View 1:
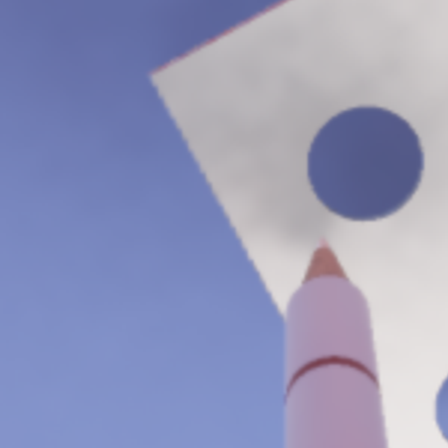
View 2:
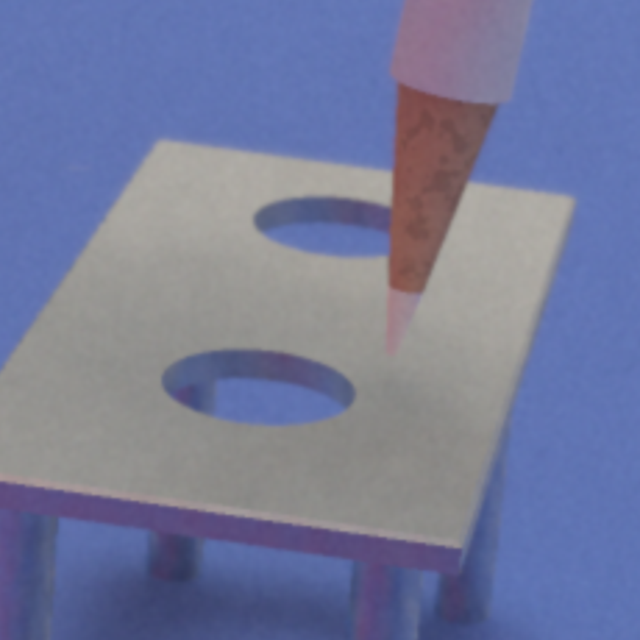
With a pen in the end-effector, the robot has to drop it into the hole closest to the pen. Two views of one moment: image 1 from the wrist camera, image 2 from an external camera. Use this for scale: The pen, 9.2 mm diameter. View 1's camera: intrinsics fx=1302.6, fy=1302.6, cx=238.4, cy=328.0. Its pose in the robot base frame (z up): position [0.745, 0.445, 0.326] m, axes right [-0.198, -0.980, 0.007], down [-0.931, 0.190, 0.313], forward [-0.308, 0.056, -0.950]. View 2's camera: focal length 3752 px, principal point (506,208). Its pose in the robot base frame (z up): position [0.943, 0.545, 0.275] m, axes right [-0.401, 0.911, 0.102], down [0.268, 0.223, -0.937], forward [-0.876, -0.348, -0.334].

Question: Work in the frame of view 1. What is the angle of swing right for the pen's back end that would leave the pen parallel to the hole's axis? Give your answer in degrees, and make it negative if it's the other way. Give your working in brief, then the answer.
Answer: Leading end at (322,240)
30 mm back along its center line: (330,352)
If it were straight, that would be at (342,313)
The difference has a component of 10.9 px left
At about 9.76 px/mm, that's 10.9 / 9.76 = 1.1 mm
Its back end leans asin(1.1 / 30) = 2° that way, so its leading end points right
=> 2
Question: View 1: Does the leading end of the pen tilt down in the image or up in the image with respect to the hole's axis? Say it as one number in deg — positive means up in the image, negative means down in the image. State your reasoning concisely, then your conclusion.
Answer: Leading end at (322,240)
30 mm back along its center line: (330,352)
If it were straight, that would be at (342,313)
The difference has a component of 39.7 px down in the image
At about 9.27 px/mm, that's 39.7 / 9.27 = 4.3 mm
Its back end leans asin(4.3 / 30) = 8° that way, so its leading end points up in the image
=> 8
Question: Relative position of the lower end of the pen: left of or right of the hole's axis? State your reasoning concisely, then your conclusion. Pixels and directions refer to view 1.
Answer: Leading end at (322,240), hole at (365,164)
Gap along the axis ≈ 1.7 mm
Pushed straight in, it lands at (321,236)
Its miss has a component of 42.1 px left
Scale that way ≈ 8.07 px/mm
Offset = 42.1 / 8.07 = 5.2 mm
=> Left
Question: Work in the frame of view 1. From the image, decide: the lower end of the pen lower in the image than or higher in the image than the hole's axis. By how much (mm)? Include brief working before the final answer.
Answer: Leading end at (322,240), hole at (365,164)
Gap along the axis ≈ 1.7 mm
Pushed straight in, it lands at (321,236)
Its miss has a component of 72.3 px down in the image
Scale that way ≈ 7.92 px/mm
Offset = 72.3 / 7.92 = 9.1 mm
=> Lower, 9.1 mm
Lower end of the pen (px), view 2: (391,354)
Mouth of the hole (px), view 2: (258,386)
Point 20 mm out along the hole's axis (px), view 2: (281,130)
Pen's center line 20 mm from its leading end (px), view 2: (447,99)
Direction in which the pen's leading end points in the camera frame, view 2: [-0.21, 0.95, 0.24]
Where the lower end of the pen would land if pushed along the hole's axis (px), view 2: (388,375)
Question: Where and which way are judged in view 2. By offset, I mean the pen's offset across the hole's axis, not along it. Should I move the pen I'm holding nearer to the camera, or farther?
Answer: I should move it nearer.
